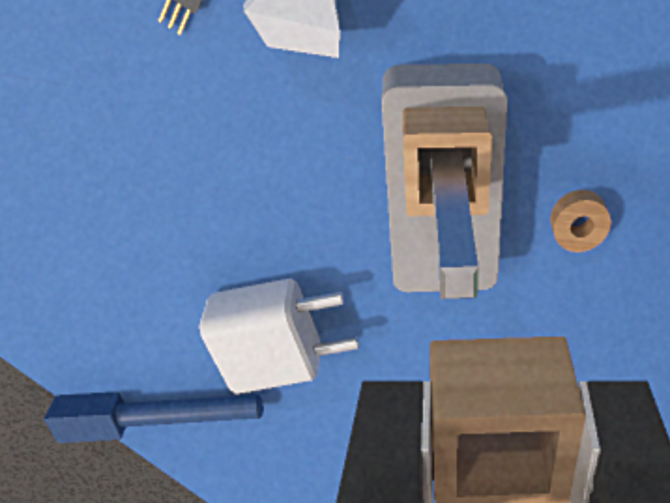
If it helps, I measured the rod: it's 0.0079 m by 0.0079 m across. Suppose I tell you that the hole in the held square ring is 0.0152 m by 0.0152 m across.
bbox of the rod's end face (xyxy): [445, 273, 473, 298]
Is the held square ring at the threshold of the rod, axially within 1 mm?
no
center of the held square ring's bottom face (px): (495,386)
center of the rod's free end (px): (459,286)
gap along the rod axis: 3.63 cm
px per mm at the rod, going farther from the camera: 4.1
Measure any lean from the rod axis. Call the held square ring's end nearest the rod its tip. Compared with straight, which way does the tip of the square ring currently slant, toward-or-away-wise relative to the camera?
Toward the camera
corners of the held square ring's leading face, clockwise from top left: (428,339), (567,334), (552,428), (431,433)
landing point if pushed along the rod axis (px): (478,271)
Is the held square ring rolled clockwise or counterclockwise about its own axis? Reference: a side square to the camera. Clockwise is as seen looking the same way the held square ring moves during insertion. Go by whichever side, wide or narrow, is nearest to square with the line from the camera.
clockwise
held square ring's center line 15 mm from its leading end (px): (504,453)
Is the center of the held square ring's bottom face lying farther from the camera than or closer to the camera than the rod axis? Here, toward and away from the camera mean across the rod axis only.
closer
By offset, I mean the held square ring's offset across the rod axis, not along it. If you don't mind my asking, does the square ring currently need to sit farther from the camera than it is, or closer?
farther
